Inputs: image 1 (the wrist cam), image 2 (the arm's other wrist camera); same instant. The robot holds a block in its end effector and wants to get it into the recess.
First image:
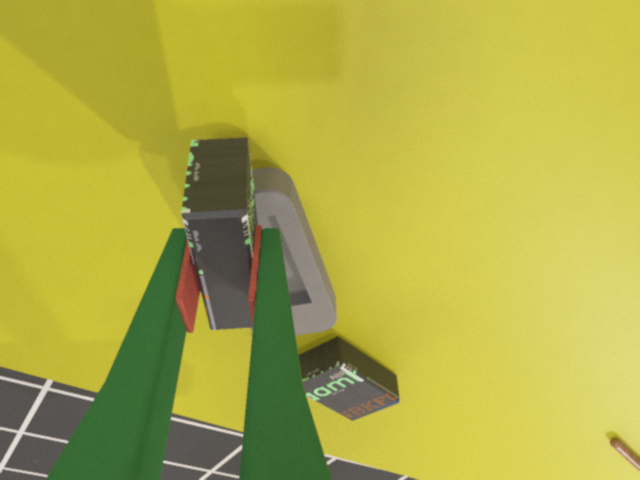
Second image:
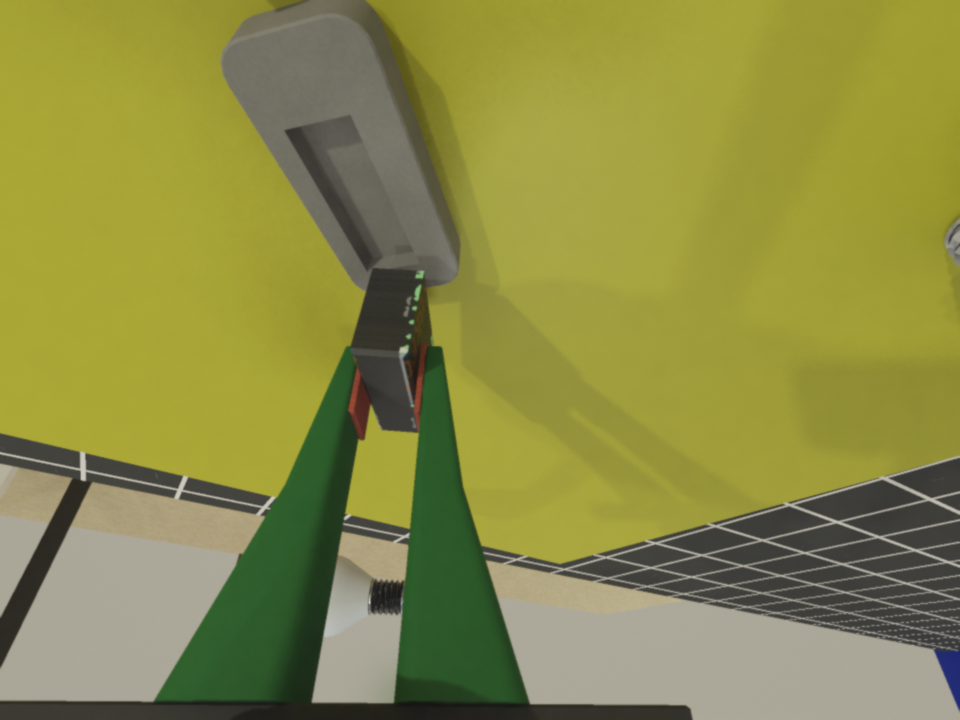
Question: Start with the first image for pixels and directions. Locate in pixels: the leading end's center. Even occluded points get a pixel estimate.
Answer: (230, 200)
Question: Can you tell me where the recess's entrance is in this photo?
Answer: (271, 267)
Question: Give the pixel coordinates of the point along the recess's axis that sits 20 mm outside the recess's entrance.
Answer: (268, 323)
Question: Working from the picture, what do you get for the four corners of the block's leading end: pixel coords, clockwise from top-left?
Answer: (196, 140), (243, 138), (257, 249), (218, 251)
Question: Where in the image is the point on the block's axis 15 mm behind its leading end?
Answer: (227, 244)
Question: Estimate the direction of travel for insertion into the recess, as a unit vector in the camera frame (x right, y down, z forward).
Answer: [-0.02, -0.73, 0.68]
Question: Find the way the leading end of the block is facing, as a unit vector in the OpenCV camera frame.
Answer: [-0.08, -0.72, 0.69]
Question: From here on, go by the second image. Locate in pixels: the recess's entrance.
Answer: (360, 205)
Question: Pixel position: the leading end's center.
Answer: (408, 316)
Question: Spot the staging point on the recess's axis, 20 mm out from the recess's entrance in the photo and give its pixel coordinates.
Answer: (343, 268)
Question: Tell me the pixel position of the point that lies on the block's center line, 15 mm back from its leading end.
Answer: (398, 362)
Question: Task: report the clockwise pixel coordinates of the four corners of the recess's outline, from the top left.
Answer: (283, 130), (350, 114), (419, 263), (367, 272)
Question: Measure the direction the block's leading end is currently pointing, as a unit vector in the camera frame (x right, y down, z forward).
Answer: [0.09, -0.82, 0.56]
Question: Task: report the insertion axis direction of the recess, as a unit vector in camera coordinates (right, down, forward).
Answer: [0.03, -0.82, 0.58]
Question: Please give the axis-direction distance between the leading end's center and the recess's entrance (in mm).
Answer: 6
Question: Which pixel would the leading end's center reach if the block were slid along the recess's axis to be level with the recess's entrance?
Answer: (410, 301)
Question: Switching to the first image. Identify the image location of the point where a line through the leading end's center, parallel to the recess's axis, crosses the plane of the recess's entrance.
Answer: (232, 185)
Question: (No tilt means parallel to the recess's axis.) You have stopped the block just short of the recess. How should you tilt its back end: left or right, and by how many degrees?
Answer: Left, 3°
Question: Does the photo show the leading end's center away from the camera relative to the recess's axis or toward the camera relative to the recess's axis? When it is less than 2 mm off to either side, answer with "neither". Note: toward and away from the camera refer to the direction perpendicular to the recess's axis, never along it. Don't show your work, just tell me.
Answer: toward
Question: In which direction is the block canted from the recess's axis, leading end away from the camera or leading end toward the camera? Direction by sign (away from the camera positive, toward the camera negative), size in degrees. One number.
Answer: +2
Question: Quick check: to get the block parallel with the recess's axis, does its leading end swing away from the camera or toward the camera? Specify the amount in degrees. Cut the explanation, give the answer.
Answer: 2 deg toward
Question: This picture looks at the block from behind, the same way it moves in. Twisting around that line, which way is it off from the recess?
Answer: Clockwise.
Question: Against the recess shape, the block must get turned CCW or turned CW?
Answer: CCW
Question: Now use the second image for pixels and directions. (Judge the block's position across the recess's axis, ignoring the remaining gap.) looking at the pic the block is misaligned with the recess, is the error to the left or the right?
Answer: to the right
